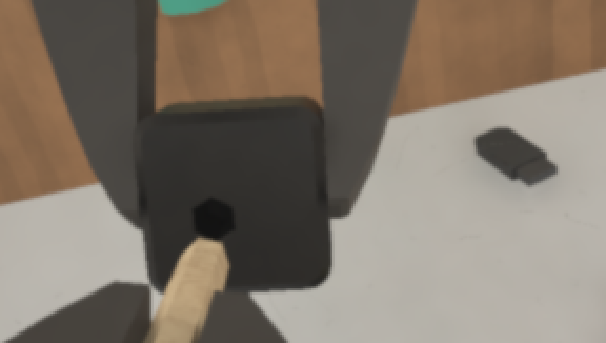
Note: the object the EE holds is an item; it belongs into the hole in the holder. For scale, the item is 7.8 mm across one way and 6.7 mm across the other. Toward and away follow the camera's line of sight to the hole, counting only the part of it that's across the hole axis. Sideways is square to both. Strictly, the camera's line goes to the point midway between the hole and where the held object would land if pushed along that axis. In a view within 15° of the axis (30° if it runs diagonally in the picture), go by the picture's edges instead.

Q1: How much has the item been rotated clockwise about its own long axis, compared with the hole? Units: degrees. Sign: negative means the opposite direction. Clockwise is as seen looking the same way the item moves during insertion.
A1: -12

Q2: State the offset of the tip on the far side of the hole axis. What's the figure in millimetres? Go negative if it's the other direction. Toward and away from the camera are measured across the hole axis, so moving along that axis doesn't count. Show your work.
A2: Tip at (205, 260), hole at (213, 220)
Gap along the axis ≈ 28.8 mm
Pushed straight in, it lands at (226, 218)
Its miss has a component of 7.8 px towards the camera
Scale that way ≈ 4.92 px/mm
Offset = 7.8 / 4.92 = 1.6 mm
=> -1.6

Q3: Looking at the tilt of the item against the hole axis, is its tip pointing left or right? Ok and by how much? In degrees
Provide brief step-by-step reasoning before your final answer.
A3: Tip at (205, 260)
30 mm back along its center line: (182, 325)
If it were straight, that would be at (172, 325)
The difference has a component of 9.0 px right
At about 7.8 px/mm, that's 9.0 / 7.8 = 1.2 mm
Its rear end leans asin(1.2 / 30) = 2° that way, so its tip points left
=> Left, 2°
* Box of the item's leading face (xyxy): [183, 238, 228, 281]
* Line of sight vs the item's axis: 17°
